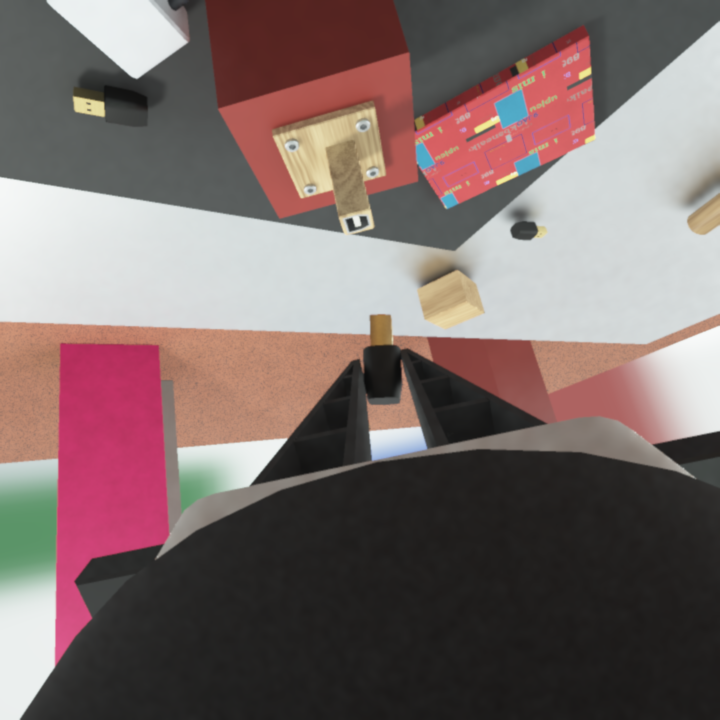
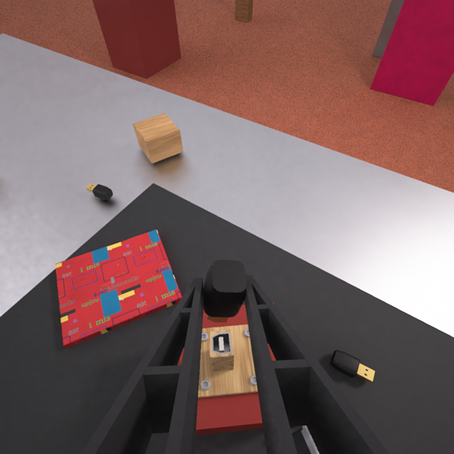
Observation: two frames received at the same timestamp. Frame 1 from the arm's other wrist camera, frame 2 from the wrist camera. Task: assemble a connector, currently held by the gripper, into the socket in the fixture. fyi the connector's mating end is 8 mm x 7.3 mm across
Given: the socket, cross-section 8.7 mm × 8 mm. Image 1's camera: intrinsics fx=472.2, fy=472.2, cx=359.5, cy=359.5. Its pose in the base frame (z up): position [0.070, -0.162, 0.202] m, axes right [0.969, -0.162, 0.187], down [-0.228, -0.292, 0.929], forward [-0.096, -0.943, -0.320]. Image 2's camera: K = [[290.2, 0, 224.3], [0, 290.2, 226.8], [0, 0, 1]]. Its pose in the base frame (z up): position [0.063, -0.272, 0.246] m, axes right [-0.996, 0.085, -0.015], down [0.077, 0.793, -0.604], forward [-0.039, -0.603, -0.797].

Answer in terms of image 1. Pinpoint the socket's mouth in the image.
(357, 223)
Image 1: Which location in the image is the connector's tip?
(381, 318)
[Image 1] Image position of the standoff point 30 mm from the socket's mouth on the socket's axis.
(373, 293)
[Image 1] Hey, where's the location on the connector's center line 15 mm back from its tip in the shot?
(382, 359)
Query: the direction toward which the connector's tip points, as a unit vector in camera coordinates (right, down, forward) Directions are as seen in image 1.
[-0.02, -0.95, 0.30]
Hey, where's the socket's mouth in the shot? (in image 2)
(221, 343)
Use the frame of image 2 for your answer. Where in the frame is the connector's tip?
(216, 312)
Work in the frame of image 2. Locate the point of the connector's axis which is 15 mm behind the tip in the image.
(222, 295)
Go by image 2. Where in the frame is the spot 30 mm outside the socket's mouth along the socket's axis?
(219, 322)
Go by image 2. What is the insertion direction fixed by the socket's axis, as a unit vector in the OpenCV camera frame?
[0.02, 0.60, 0.80]
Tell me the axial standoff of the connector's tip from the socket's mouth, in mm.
39.5
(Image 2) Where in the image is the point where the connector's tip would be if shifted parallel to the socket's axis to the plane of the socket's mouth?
(219, 341)
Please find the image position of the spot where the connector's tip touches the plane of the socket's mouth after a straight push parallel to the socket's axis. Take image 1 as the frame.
(359, 223)
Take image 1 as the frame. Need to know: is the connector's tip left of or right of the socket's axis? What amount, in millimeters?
0.9 mm right
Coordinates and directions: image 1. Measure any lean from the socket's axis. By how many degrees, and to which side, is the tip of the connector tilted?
10° to the right
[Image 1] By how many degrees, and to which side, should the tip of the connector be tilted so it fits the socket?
10° to the left
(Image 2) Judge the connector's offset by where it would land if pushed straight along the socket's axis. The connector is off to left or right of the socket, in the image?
Left
